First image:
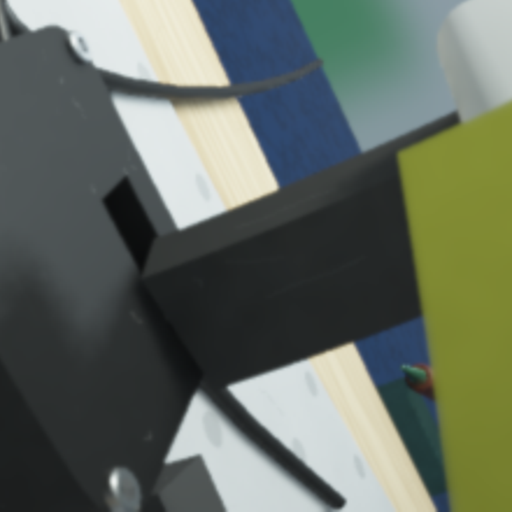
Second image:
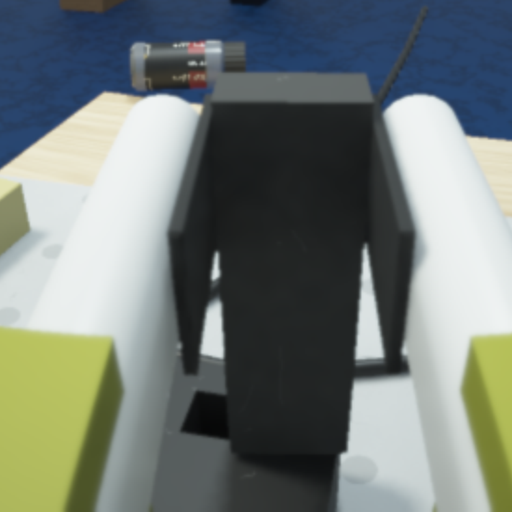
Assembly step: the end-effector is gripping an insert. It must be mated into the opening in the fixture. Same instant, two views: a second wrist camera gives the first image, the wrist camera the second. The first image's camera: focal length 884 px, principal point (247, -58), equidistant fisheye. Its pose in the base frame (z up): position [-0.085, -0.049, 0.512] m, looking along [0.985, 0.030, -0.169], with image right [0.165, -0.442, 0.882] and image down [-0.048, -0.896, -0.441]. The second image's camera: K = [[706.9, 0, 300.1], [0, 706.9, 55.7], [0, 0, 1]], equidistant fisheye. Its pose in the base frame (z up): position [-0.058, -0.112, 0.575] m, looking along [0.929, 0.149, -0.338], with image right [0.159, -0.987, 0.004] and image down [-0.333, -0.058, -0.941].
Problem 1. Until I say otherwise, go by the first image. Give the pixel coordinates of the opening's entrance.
(149, 253)
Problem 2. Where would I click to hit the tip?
(185, 315)
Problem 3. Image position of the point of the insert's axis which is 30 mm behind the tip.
(357, 249)
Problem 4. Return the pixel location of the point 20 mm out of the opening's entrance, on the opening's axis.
(259, 209)
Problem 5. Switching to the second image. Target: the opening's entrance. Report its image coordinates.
(243, 419)
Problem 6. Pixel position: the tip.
(289, 432)
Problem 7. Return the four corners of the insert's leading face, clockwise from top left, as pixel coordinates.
(234, 411), (344, 411), (347, 453), (230, 453)
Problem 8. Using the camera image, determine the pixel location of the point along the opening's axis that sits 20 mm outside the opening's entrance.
(238, 356)
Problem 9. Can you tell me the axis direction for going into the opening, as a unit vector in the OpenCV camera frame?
[0.00, 0.94, 0.34]
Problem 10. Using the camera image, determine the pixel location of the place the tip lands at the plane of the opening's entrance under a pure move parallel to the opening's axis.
(289, 438)
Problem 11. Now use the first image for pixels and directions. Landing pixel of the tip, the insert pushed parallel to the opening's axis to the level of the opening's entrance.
(175, 318)
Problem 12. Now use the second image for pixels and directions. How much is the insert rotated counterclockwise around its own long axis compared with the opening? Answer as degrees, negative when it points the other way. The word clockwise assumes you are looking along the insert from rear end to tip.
10
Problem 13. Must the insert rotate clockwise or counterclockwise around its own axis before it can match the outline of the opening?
Clockwise
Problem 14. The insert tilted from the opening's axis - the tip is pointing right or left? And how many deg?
Left, 1°
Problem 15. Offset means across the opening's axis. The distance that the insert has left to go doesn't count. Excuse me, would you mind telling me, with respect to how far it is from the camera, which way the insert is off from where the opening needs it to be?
Too near the camera
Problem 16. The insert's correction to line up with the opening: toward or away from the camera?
Away
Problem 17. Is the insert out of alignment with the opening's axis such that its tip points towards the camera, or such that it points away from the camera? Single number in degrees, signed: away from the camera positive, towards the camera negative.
-1
